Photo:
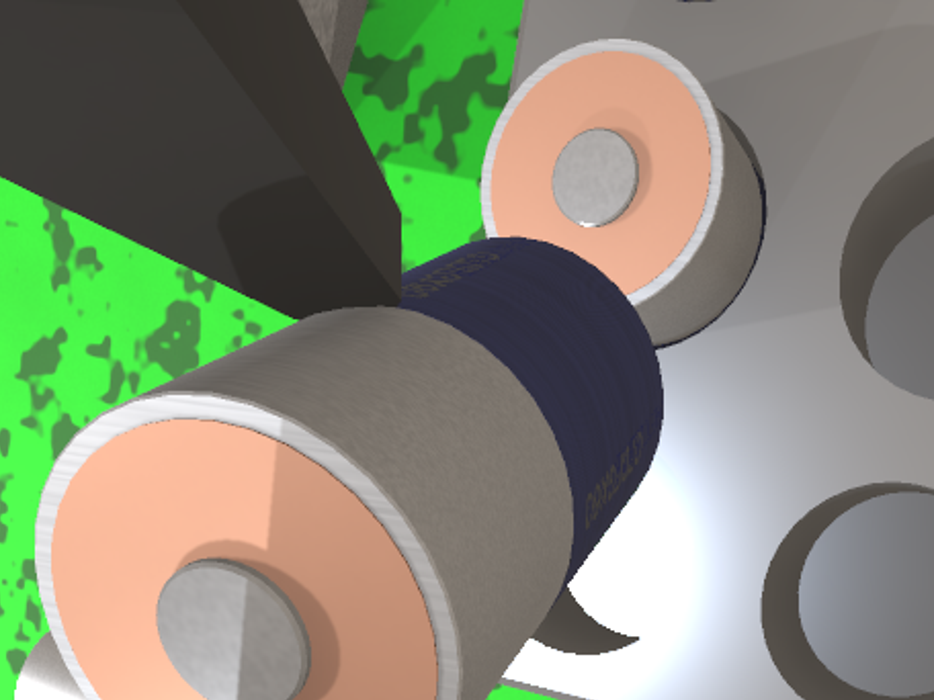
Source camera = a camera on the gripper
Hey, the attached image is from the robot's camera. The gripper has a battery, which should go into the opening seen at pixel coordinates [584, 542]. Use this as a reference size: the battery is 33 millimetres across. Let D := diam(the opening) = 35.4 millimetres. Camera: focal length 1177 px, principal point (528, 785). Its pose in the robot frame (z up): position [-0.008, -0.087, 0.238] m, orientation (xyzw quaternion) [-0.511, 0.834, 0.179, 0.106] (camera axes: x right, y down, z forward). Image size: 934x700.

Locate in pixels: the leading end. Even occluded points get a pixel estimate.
(517, 399)
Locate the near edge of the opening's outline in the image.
(692, 558)
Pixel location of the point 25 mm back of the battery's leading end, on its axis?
(432, 470)
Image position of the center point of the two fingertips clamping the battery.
(353, 563)
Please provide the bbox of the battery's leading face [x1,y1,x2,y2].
[381, 236, 664, 541]
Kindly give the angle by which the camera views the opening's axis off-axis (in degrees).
18 degrees
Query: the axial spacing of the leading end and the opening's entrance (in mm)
53.5 mm
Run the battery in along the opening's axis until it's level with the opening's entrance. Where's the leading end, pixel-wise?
(647, 437)
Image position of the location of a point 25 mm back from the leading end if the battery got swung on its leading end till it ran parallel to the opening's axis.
(416, 368)
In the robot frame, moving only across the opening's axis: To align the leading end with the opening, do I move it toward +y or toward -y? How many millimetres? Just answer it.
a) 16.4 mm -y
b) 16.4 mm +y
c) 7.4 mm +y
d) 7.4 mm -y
b
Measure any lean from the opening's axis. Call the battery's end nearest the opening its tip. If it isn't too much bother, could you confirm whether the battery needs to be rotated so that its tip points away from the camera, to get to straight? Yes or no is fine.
No
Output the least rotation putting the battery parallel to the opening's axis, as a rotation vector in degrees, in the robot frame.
[9, 19, 0]
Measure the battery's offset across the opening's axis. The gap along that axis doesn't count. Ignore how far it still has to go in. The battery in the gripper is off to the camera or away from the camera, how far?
To the camera, 7.8 mm.
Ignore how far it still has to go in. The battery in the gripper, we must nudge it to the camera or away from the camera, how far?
Away from the camera, 7.8 mm.
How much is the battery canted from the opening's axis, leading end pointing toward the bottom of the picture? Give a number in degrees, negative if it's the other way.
-20
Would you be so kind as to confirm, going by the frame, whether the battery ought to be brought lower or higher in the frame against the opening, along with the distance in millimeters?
Lower, 16.9 mm
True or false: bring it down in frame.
True
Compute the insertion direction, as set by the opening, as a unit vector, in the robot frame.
[0.00, 0.00, -1.00]
